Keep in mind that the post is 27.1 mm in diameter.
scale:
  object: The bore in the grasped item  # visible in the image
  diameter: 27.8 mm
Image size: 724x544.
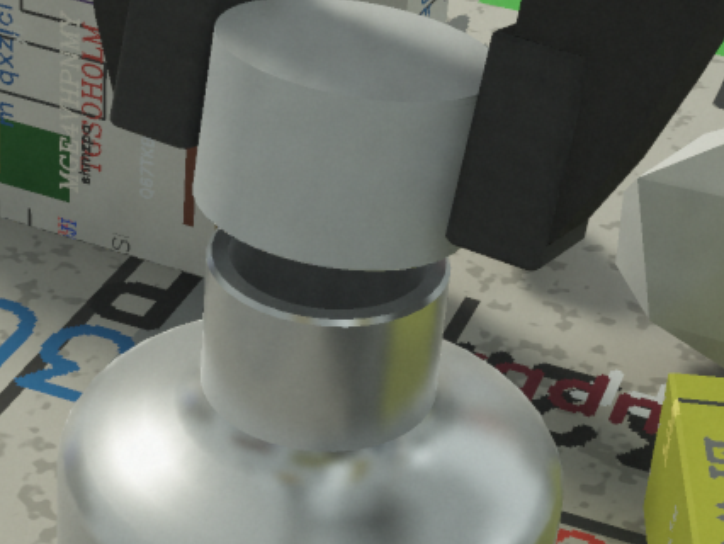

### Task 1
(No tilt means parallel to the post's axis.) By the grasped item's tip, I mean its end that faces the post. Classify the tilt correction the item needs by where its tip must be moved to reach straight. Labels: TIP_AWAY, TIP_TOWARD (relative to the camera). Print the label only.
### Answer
TIP_AWAY
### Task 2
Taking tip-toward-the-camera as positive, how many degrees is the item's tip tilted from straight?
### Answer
6.3 degrees
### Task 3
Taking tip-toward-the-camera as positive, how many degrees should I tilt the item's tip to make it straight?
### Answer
-6.3 degrees
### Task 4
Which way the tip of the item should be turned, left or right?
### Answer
It should be turned to the right.
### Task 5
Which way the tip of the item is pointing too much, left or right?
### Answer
It points too much to the left.
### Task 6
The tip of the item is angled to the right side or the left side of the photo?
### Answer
It is angled to the left side.
